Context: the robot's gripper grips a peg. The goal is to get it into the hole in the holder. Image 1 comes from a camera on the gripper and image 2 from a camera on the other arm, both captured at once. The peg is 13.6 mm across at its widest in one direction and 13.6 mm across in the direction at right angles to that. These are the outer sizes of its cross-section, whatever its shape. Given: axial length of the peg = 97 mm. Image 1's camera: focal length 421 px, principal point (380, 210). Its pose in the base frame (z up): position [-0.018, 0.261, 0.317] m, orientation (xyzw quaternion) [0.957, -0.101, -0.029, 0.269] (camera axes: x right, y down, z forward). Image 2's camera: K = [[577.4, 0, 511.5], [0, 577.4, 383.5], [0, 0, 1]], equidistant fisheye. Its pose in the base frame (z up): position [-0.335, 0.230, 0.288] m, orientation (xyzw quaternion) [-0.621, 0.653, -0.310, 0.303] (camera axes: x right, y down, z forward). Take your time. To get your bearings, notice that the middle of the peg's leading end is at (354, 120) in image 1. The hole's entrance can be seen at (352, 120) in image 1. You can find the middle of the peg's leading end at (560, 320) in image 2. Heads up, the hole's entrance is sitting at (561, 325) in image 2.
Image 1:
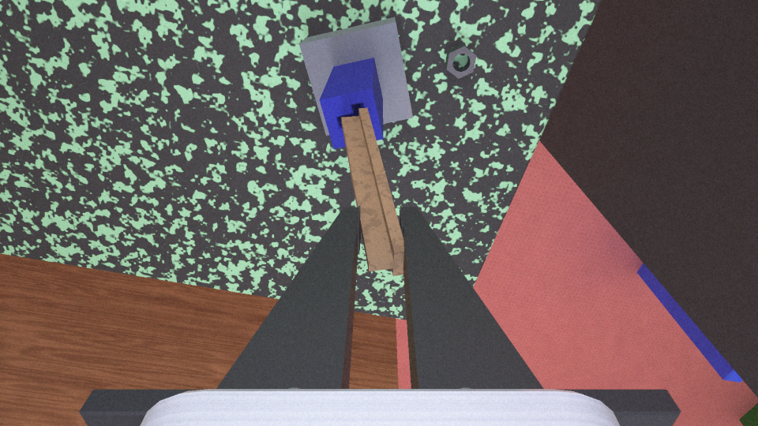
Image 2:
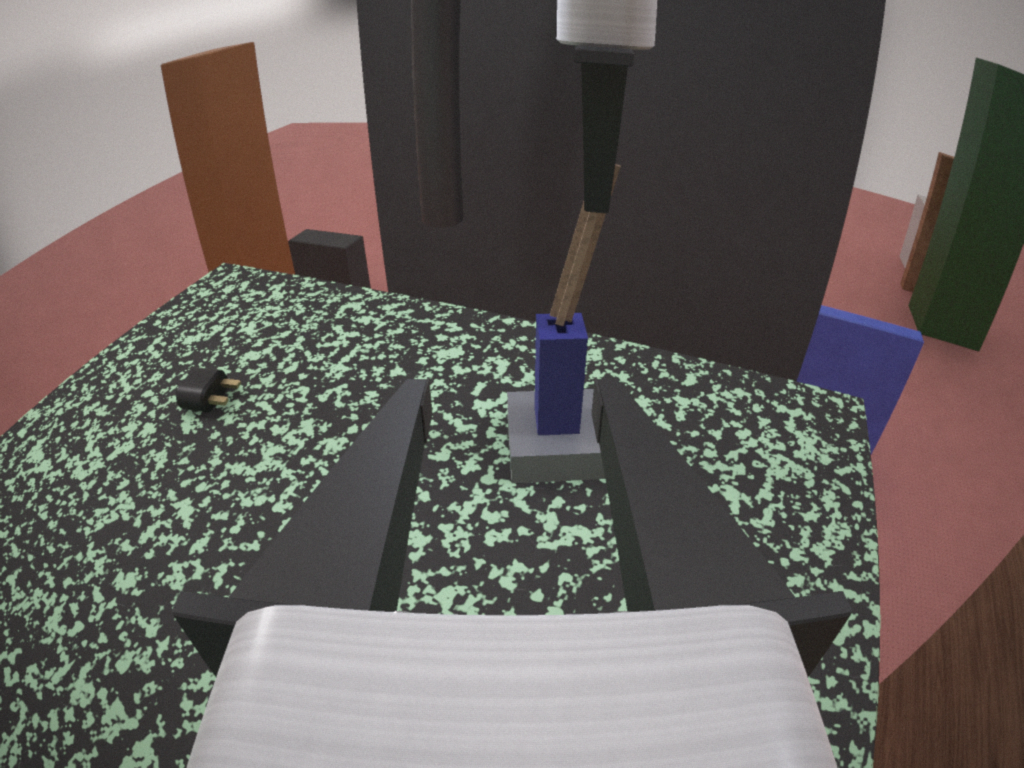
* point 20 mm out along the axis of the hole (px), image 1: (349, 133)
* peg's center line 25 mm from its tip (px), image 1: (360, 148)
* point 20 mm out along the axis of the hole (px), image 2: (562, 296)
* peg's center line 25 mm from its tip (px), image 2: (572, 282)
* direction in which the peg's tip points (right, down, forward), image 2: [-0.24, 0.83, 0.50]
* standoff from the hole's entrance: 2.8 mm
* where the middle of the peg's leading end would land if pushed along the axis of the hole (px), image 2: (560, 324)
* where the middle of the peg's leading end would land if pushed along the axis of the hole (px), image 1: (354, 118)

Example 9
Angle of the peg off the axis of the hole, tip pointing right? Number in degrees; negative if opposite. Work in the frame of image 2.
-14

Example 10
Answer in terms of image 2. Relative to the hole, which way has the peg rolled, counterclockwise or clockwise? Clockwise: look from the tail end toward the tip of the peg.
clockwise

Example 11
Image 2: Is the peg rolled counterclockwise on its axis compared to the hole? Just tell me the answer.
no

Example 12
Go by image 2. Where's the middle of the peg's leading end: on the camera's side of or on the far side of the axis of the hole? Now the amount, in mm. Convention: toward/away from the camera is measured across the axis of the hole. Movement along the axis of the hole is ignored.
1.5 mm to the far side

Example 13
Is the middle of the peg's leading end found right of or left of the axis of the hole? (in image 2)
left

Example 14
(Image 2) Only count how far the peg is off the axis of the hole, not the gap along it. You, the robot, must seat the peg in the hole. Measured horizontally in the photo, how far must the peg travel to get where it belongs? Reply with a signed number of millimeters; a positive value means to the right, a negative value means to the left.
+0.8 mm

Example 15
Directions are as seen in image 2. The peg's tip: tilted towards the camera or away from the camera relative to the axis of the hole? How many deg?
9° towards
